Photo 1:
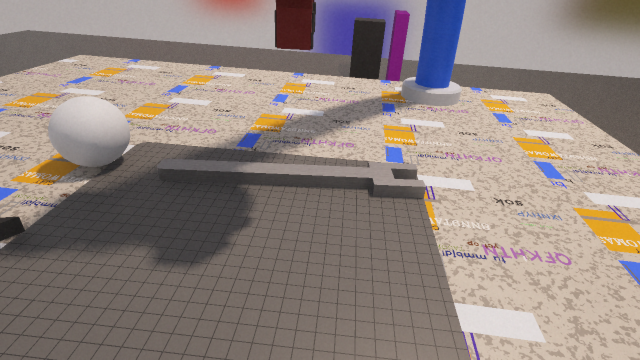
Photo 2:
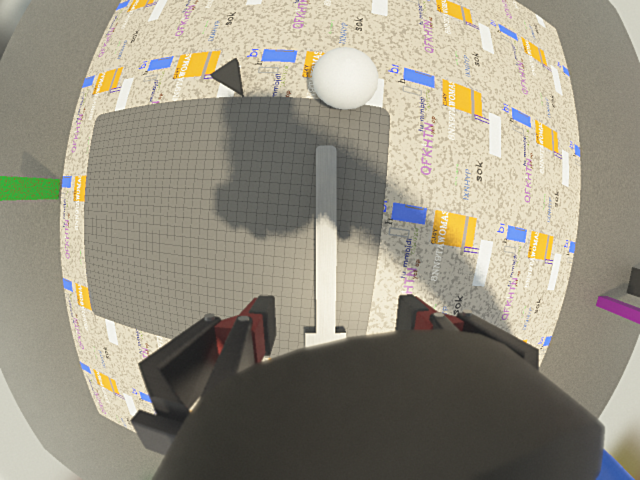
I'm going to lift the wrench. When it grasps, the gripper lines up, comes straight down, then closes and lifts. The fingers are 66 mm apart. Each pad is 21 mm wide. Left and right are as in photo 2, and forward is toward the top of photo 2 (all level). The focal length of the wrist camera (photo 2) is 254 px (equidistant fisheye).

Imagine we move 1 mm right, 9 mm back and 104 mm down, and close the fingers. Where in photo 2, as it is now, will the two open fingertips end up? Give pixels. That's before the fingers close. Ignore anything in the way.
(293, 280) and (363, 280)

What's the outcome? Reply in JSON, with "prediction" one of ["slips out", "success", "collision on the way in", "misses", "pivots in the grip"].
{"prediction": "misses"}

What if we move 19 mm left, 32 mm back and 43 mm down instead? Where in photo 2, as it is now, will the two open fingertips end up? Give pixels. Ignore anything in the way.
(261, 330) and (350, 331)

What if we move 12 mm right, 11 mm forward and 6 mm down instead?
(297, 294) and (413, 292)

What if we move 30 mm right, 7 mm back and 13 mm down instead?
(329, 318) and (432, 313)

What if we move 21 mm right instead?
(315, 316) and (430, 312)

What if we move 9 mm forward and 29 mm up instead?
(264, 323) and (417, 320)

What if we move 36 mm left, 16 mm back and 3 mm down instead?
(219, 334) and (330, 339)

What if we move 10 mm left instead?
(257, 315) and (378, 315)

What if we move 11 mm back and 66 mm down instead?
(288, 295) and (370, 295)
